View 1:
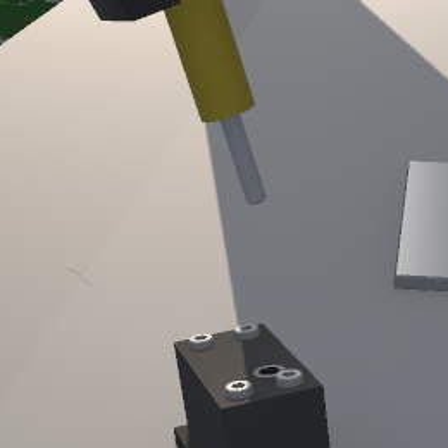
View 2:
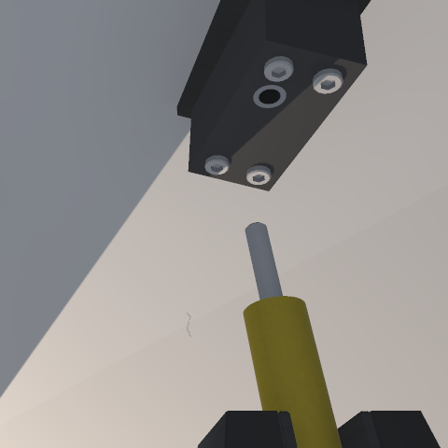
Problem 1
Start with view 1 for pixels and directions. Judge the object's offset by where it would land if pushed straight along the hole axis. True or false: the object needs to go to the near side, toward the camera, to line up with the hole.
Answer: True
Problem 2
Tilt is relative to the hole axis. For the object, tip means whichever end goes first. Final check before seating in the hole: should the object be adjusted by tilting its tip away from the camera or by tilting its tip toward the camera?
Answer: It should be adjusted by tilting its tip 2.3° toward the camera.
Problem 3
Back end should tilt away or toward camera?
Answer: away
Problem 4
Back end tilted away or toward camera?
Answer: toward
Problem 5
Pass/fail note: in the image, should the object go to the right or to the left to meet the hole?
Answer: To the left
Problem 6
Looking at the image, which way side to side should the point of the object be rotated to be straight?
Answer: Left
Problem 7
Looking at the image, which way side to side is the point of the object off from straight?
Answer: Right
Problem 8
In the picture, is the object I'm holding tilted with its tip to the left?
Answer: No
